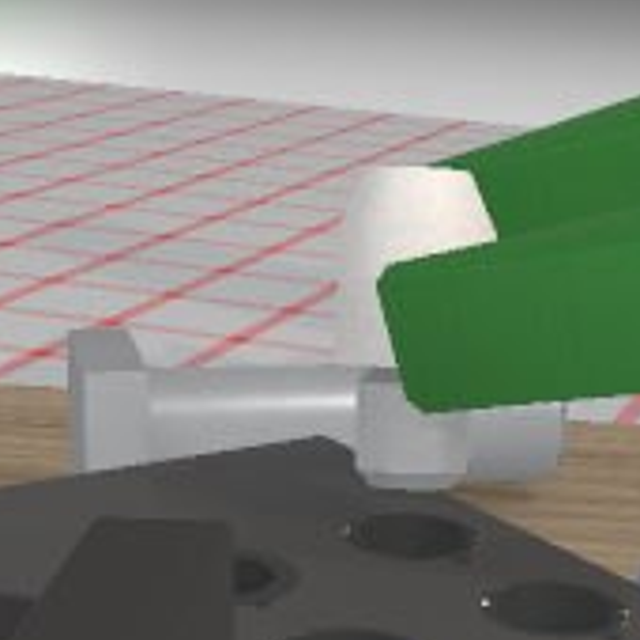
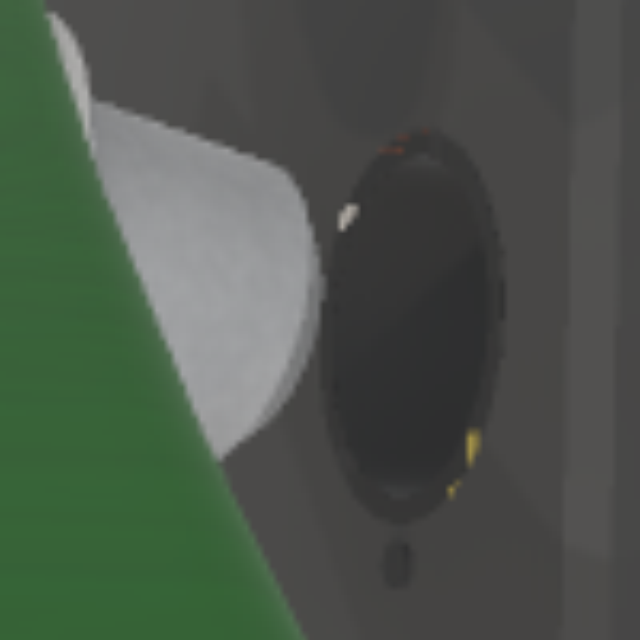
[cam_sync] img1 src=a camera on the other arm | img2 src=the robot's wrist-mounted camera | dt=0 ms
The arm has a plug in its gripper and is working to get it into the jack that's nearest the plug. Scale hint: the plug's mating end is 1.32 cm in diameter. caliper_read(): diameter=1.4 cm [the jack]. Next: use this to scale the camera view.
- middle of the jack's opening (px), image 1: (412, 535)
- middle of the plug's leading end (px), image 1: (410, 486)
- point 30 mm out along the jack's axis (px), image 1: (422, 286)
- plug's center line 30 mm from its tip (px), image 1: (417, 226)
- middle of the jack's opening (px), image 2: (408, 326)
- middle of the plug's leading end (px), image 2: (255, 330)
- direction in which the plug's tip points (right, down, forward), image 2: [0.84, 0.29, 0.46]
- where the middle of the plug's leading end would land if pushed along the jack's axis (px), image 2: (397, 341)
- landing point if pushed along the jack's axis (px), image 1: (408, 538)

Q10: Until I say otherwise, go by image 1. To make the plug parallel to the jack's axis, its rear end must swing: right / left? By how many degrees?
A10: right, 1°

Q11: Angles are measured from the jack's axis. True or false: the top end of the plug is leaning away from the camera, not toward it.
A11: True

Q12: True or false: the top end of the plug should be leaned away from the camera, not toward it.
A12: False

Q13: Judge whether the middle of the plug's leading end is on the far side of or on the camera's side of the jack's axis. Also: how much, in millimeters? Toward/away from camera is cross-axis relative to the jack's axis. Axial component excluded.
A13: camera's side, 1 mm

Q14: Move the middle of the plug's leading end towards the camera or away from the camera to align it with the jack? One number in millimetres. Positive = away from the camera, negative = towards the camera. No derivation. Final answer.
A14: 1
